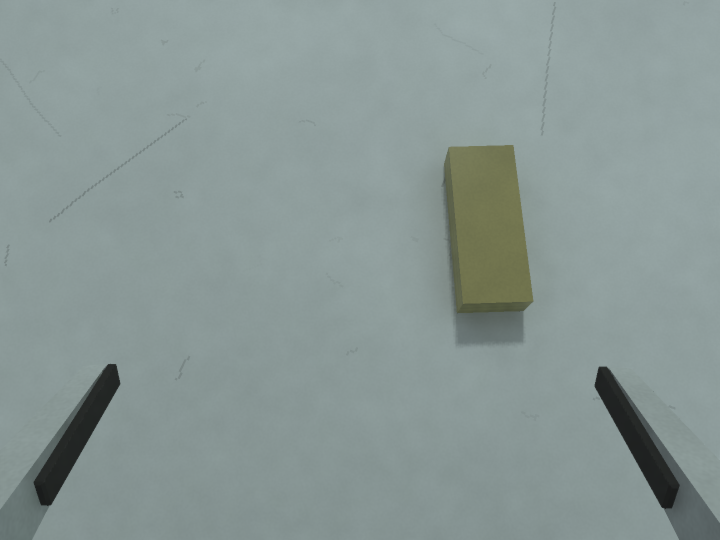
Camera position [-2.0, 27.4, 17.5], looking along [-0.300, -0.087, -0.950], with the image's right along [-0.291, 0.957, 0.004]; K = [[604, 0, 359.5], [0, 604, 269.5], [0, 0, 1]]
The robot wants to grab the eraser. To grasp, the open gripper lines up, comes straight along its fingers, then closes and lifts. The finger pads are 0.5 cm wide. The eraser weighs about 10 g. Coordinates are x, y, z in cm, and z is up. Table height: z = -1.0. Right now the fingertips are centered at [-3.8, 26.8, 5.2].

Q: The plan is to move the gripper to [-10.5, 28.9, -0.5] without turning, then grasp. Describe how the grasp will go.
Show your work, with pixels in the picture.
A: Open fingertips: [329, 220] and [629, 222]
Their height above the table: 0.5 cm
Way in: clear.
The fingers overlap it by 1.2 cm from their tips.
Width at the pads: 2.0 cm
Once gripped, the pads press on it head-on.
Weight: about 10 g
Center of mass: [485, 227]
The pads can hold that.
Answer: It's held firmly, and lifts cleanly.
